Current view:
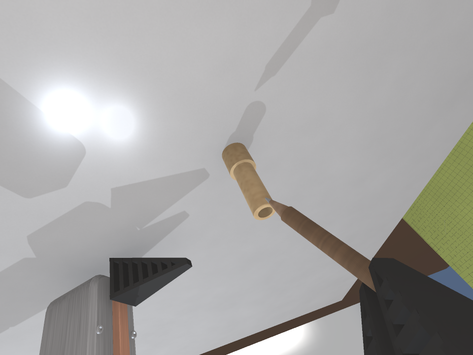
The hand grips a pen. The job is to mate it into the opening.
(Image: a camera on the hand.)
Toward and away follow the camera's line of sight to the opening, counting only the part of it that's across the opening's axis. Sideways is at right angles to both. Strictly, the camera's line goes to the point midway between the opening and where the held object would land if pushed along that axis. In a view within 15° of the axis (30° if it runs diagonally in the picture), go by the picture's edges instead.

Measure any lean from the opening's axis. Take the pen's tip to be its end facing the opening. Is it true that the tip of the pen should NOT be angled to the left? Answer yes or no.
yes
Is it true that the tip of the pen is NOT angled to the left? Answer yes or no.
no
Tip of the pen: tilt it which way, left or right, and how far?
21° to the right
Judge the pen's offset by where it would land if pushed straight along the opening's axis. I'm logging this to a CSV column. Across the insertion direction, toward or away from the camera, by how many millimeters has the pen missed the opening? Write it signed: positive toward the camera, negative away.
11.3
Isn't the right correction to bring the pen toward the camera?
No
